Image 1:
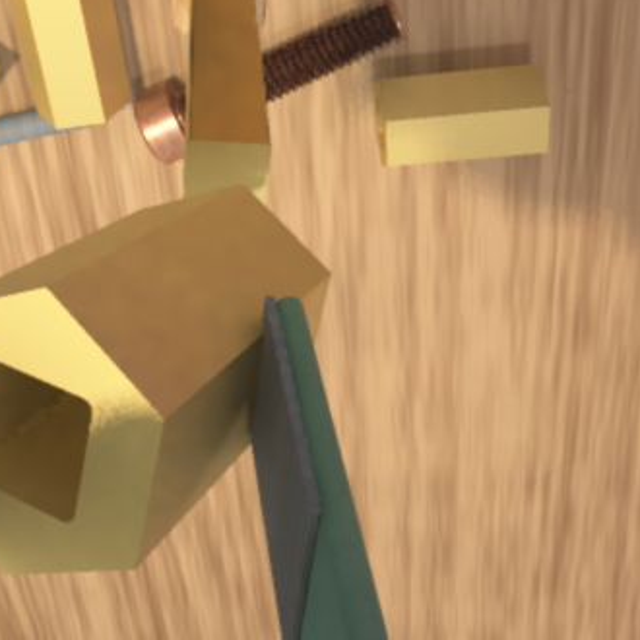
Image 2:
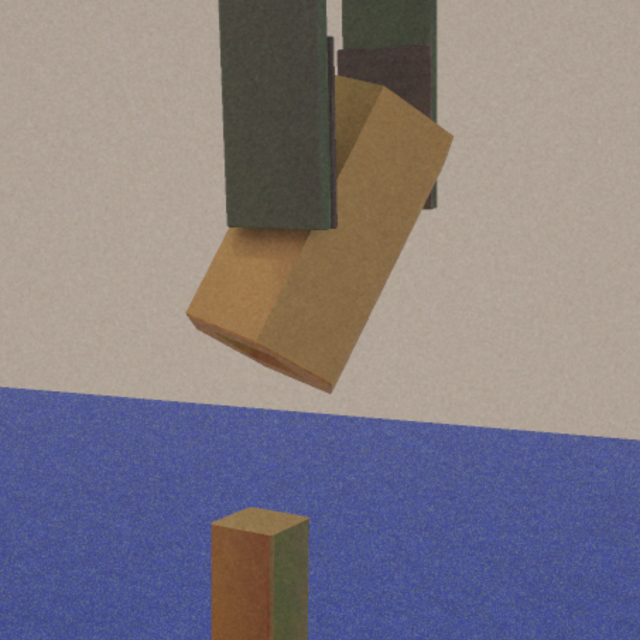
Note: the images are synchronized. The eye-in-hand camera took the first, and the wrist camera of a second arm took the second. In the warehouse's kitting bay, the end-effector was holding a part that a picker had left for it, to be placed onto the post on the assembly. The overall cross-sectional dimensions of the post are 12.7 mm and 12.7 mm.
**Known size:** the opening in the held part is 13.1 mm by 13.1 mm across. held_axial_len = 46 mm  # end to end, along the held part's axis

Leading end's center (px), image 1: (221, 294)
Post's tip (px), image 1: (226, 179)
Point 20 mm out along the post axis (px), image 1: (228, 252)
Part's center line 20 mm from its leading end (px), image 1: (151, 344)
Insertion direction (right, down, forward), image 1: [0.10, -0.50, 0.86]
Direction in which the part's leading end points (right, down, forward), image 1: [0.50, -0.19, 0.84]
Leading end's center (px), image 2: (260, 355)
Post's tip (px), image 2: (260, 520)
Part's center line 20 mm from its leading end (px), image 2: (312, 252)
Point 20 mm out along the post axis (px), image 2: (261, 406)
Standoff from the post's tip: 2.84 cm
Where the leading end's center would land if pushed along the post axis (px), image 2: (259, 518)
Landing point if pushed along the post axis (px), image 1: (218, 183)
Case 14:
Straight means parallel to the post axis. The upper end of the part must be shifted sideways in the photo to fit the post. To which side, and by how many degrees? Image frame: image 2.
Left, 26°
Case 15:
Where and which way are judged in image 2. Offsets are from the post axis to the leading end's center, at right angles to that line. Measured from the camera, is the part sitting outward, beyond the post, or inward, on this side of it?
Outward
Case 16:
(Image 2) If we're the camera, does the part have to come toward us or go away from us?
toward us
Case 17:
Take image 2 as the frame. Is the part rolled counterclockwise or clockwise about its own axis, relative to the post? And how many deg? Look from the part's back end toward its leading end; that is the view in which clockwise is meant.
4° clockwise
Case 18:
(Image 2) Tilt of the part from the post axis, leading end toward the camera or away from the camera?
Toward
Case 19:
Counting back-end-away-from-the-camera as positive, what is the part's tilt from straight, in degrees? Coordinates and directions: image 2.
14 degrees
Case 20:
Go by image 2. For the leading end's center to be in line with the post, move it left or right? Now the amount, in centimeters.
0.02 cm right
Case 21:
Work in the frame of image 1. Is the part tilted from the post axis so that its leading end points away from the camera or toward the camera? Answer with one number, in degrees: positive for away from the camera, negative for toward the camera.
18
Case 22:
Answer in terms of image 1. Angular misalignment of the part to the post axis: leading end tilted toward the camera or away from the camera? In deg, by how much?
18° away
